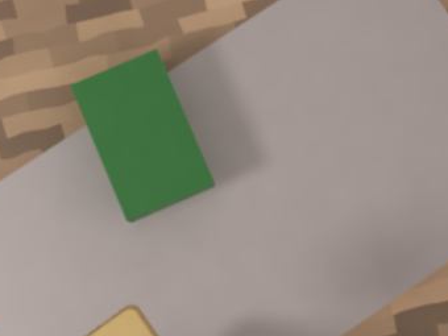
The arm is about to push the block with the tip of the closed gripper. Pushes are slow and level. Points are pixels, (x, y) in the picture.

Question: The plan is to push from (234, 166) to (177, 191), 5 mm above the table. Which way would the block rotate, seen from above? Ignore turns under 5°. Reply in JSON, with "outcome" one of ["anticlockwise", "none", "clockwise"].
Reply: {"outcome": "clockwise"}

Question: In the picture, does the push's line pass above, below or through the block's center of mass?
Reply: Below it

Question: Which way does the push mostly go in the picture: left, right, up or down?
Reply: left
